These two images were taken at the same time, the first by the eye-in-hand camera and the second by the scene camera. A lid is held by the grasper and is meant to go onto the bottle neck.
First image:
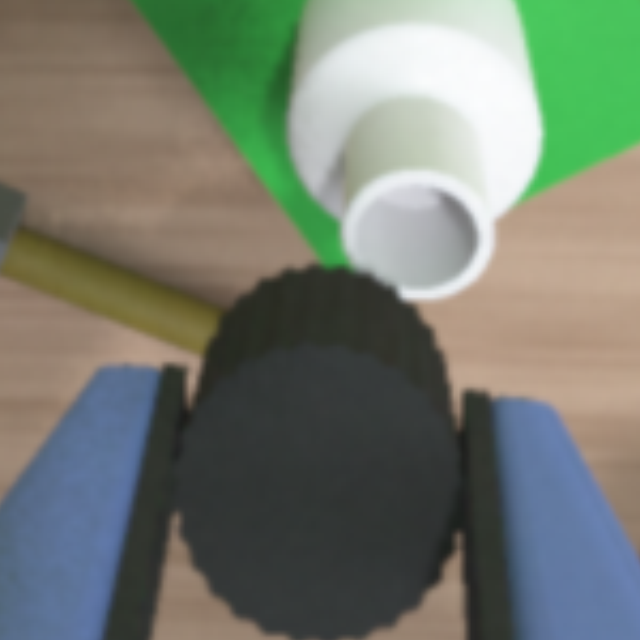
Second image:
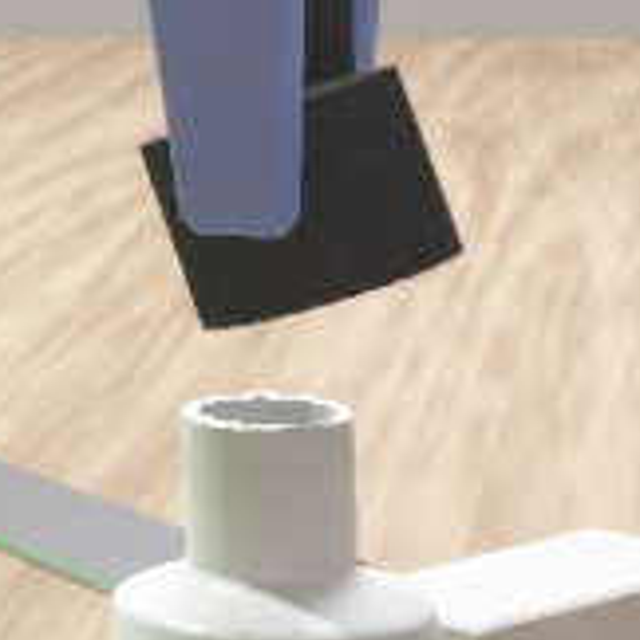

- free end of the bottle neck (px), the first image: [417, 237]
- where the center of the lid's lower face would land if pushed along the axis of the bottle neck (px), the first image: [329, 294]
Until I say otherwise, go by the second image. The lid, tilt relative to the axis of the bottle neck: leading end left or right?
right
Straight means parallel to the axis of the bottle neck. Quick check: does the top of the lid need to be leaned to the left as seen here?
No.
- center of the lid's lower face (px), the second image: [332, 289]
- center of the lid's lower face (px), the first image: [324, 391]
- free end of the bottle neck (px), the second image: [267, 410]
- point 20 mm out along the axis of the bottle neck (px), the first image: [424, 428]
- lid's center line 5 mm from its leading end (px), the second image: [308, 224]
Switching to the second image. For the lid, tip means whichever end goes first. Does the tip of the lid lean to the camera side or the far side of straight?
It leans to the camera side, by 3.4°.
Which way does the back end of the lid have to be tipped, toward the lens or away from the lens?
Toward the lens
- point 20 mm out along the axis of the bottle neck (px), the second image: [259, 150]
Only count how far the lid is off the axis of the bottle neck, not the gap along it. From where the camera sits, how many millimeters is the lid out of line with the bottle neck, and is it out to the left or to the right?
5.0 mm, to the right
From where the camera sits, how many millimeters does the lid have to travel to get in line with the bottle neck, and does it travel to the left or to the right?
5.0 mm, to the left
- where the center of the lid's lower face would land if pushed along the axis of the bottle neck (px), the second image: [336, 434]
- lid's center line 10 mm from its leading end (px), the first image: [320, 460]
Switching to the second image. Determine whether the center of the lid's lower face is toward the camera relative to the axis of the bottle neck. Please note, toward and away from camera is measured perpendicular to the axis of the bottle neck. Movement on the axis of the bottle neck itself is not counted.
yes
